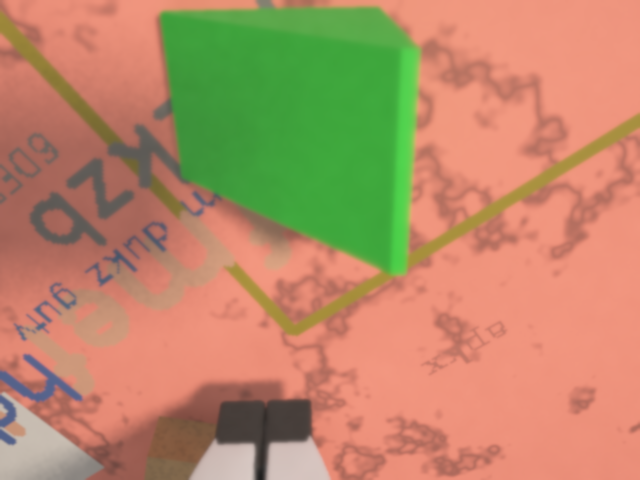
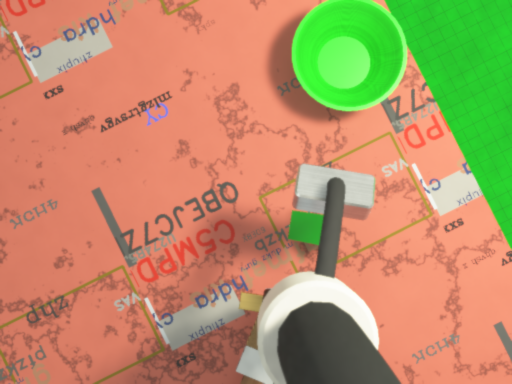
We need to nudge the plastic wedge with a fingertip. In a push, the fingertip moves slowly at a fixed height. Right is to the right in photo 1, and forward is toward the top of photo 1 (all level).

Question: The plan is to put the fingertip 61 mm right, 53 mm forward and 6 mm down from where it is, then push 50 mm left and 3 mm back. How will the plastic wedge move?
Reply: It slides, and turns clockwise by about 55° (seen from above).
